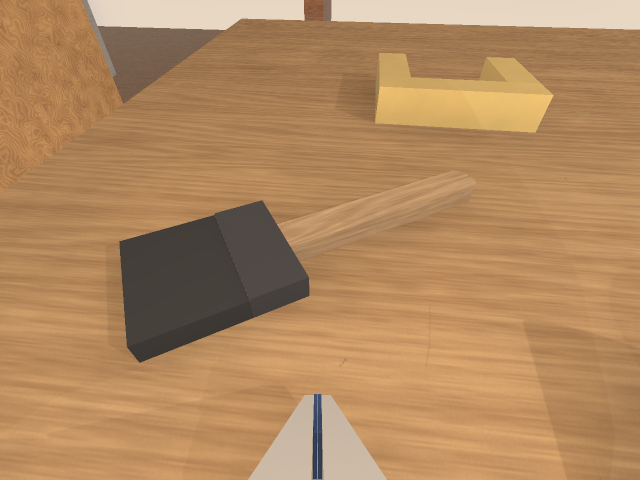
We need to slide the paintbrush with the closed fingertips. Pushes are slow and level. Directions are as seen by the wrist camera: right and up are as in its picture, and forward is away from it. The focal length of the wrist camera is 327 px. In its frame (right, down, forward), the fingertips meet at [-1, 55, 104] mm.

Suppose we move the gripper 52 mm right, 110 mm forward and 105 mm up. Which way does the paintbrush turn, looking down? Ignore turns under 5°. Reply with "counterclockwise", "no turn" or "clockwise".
counterclockwise

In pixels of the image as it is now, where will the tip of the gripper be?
[397, 163]

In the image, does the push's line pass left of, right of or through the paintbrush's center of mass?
Right of it
